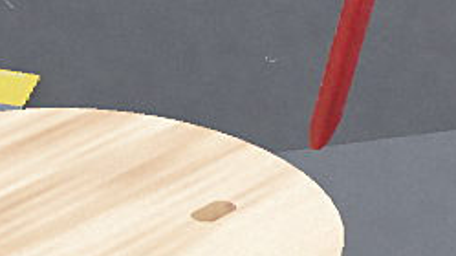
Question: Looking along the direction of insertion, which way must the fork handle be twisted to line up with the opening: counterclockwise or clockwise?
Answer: clockwise
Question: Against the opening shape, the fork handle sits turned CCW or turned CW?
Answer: CCW
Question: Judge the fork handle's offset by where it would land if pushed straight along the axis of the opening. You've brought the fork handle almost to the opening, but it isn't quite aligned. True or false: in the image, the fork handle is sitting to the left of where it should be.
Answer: False
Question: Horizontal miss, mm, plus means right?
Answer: 16.3 mm
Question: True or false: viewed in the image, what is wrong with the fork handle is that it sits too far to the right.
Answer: True
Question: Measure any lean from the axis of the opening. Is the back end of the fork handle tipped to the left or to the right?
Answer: right
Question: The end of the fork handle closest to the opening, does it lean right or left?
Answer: It leans left.
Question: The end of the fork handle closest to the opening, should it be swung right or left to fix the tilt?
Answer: It should be swung right.
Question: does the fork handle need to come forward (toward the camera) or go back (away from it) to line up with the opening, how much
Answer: forward, 16.3 mm
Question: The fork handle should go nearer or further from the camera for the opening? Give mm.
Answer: Nearer, 16.3 mm.
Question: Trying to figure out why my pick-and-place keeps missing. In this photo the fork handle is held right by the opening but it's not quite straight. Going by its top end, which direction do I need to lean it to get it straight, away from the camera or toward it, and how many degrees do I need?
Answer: Away from the camera, 4°
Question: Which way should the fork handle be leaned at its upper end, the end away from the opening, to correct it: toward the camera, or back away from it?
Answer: Back away from it
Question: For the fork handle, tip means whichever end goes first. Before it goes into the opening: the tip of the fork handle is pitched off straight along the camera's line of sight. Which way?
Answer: Away from the lens
